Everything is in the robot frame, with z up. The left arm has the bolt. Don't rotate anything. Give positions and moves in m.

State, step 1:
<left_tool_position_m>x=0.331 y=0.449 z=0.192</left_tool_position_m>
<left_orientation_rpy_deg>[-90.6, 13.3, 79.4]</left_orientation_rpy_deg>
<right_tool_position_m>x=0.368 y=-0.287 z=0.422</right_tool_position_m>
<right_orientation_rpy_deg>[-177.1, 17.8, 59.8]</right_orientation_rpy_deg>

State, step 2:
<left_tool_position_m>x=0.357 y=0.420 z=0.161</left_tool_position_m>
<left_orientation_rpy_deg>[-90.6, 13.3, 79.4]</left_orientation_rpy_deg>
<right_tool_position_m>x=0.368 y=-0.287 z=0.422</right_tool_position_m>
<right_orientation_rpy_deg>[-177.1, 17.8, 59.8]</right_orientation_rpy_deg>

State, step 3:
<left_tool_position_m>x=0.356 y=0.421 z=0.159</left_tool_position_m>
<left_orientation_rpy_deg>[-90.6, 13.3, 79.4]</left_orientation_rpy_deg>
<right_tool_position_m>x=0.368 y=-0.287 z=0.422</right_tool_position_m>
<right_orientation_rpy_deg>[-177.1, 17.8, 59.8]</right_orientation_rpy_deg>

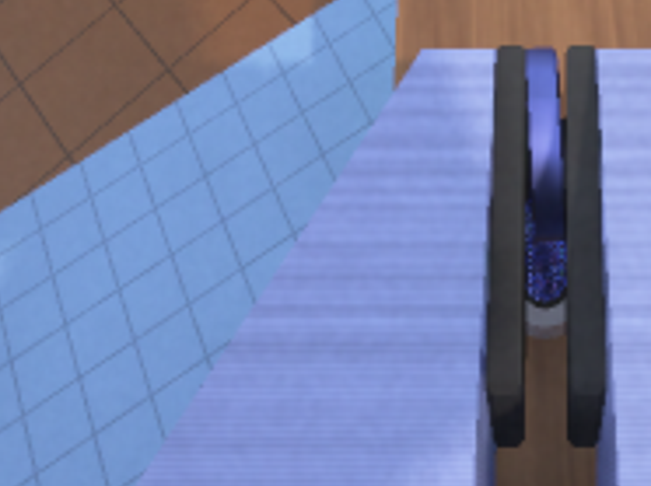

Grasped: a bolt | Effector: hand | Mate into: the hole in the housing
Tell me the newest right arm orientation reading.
[-177.1, 17.8, 59.8]
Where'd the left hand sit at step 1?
x=0.331 y=0.449 z=0.192
